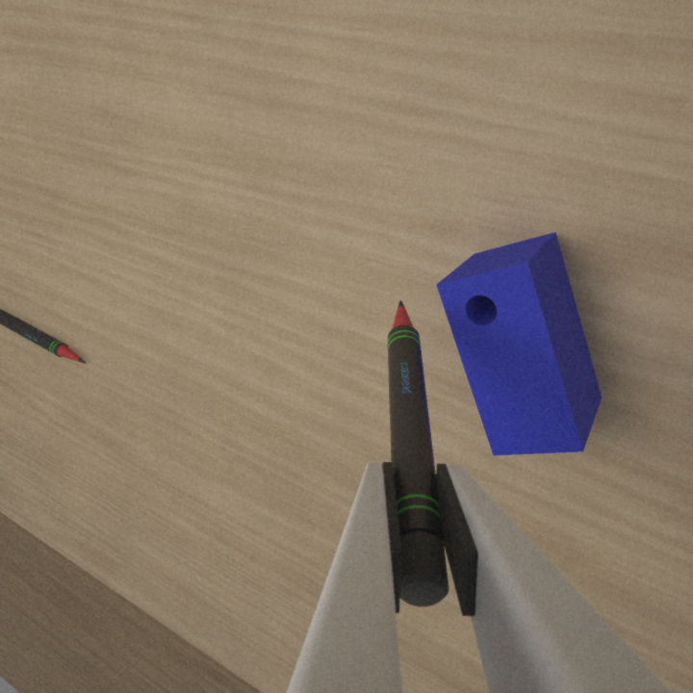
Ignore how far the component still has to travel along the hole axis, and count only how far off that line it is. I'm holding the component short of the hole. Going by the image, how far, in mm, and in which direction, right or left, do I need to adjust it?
24.4 mm, right
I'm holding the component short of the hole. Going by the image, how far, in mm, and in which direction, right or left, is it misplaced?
24.4 mm, left
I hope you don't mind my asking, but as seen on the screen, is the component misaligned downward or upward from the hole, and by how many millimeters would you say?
Upward, 1.2 mm
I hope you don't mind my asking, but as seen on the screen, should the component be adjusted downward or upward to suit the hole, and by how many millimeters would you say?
Downward, 1.2 mm
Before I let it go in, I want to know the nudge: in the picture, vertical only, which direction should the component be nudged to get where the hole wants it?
Down
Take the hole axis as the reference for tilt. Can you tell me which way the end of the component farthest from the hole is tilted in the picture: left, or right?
Right
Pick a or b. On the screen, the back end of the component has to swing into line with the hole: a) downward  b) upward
b
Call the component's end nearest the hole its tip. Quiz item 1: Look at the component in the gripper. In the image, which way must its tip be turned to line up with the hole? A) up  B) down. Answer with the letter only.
B
